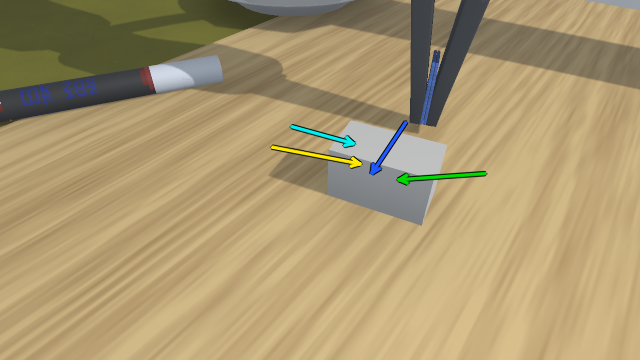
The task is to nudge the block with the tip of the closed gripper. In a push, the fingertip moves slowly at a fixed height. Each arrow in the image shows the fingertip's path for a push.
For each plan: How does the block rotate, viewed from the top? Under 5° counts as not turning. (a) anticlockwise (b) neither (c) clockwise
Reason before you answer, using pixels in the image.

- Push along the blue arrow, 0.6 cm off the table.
Center of mass: [384, 170]
Path: [405, 122] to [372, 172]
Looking along the push, its line passes 0.7 cm right of the center of mass.
Pushing on the right turns it counterclockwise.
Answer: a
